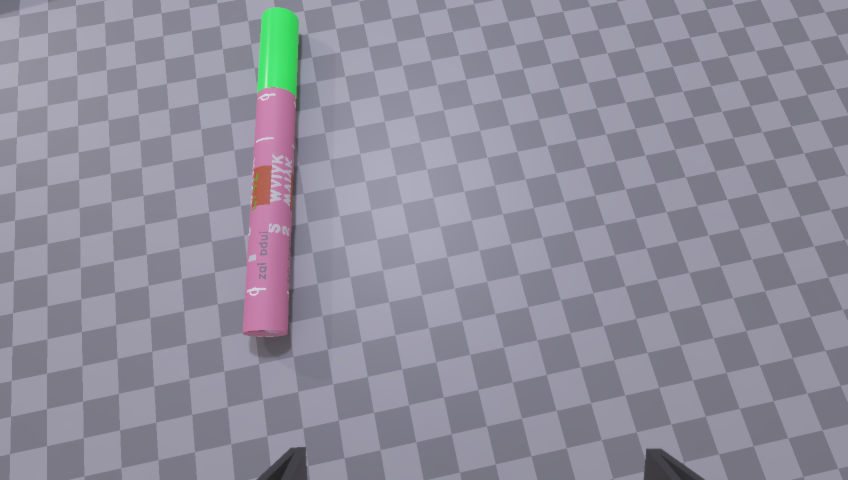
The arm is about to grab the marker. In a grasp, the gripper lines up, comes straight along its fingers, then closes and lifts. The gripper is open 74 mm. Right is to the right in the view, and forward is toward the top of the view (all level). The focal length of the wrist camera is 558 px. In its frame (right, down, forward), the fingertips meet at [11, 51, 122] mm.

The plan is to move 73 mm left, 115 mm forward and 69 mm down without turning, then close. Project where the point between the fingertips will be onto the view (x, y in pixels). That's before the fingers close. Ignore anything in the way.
[272, 147]

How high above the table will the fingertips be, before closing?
13 mm

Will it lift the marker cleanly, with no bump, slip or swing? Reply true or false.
true
